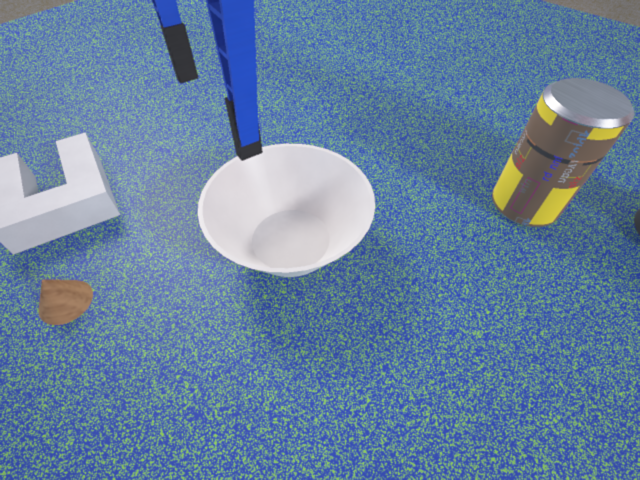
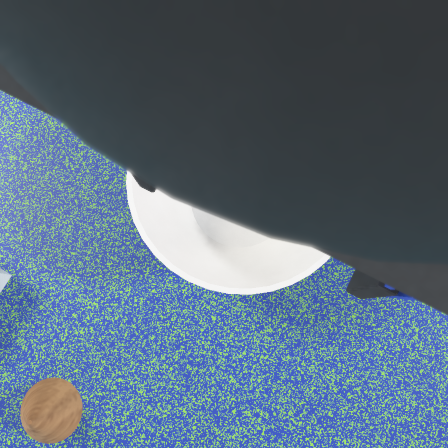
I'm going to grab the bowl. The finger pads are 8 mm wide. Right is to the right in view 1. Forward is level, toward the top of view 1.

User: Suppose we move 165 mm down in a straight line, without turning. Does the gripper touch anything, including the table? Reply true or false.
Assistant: true
